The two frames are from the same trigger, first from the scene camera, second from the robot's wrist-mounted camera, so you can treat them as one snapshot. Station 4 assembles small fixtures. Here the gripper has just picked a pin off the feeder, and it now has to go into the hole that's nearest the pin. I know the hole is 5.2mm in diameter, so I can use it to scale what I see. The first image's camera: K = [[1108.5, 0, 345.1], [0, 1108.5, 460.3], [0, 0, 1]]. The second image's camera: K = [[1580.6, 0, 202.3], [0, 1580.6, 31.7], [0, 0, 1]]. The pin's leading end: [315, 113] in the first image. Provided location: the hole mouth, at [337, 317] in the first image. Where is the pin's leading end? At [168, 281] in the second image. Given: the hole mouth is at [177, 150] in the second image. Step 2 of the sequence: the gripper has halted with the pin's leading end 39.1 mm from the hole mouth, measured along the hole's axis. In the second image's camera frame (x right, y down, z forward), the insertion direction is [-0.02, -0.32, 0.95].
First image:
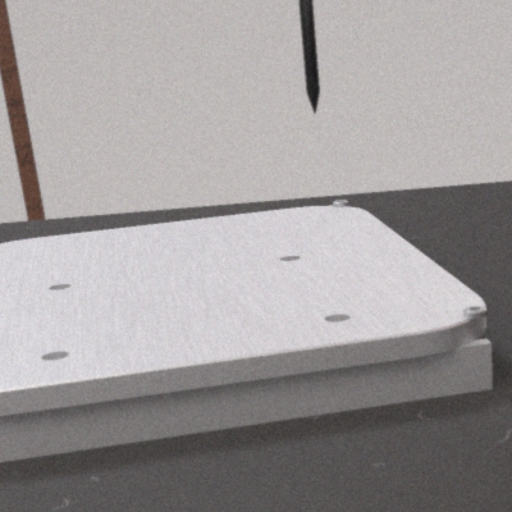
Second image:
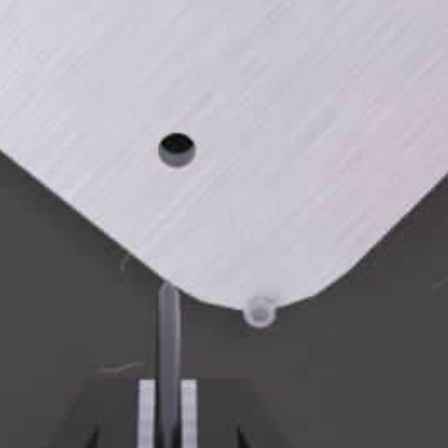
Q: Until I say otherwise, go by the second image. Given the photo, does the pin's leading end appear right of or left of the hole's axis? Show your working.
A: Leading end at [168, 281], hole at [177, 150]
Gap along the axis ≈ 39.1 mm
Pushed straight in, it lands at [168, 146]
Its miss has a component of 8.5 px left
Scale that way ≈ 7.36 px/mm
Offset = 8.5 / 7.36 = 1.2 mm
Answer: left
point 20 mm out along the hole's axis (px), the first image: [329, 216]
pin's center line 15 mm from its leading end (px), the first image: [307, 25]
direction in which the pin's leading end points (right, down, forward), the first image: [0.07, 0.91, 0.40]
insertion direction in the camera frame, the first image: [0.07, 0.91, 0.40]
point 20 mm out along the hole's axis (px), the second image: [177, 213]
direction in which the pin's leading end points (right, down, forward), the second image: [-0.02, -0.32, 0.95]
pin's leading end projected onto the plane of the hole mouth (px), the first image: [331, 319]
